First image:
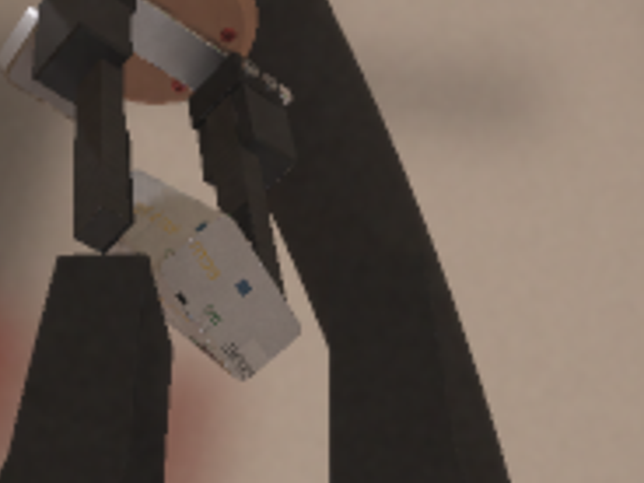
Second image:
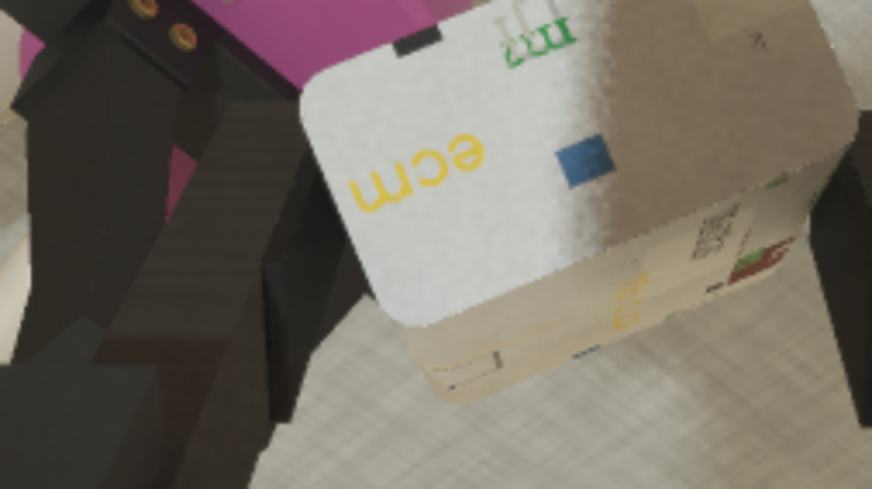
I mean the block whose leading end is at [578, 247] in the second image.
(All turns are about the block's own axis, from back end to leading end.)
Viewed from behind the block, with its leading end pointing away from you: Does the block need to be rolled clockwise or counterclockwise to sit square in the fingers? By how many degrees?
clockwise, 23.9°
